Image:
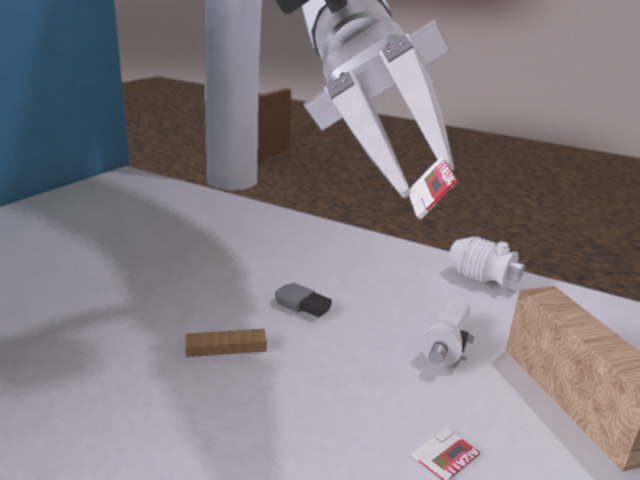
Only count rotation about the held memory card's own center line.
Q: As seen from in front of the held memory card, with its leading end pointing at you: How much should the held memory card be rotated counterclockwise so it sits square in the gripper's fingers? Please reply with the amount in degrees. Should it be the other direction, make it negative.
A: -18

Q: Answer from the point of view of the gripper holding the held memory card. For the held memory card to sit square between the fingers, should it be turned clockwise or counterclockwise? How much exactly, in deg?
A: 18 degrees counterclockwise

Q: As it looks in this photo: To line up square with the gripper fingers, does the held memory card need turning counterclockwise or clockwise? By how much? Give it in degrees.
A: 18 degrees clockwise

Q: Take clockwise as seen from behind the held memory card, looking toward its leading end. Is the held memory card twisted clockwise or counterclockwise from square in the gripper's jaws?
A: clockwise

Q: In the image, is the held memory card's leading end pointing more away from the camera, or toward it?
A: toward
